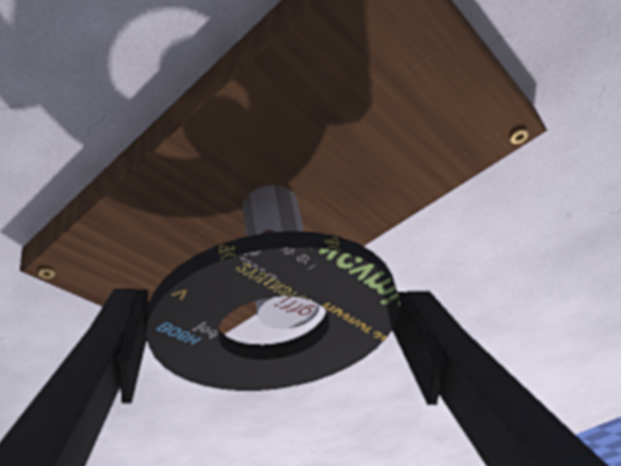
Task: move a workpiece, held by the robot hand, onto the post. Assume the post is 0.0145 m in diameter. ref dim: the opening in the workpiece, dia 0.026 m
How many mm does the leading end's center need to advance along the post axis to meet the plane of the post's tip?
0.2 mm
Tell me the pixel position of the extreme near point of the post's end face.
(286, 294)
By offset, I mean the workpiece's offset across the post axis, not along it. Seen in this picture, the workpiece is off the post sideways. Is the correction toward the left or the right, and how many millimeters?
Toward the right, 4.2 mm
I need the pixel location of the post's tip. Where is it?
(288, 311)
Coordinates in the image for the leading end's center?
(270, 313)
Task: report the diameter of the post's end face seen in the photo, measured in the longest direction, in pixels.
62 px
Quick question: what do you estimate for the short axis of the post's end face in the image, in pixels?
35 px
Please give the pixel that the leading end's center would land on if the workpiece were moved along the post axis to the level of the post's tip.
(270, 313)
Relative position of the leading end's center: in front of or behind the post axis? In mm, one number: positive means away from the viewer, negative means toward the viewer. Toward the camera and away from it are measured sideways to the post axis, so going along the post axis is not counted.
-0.7
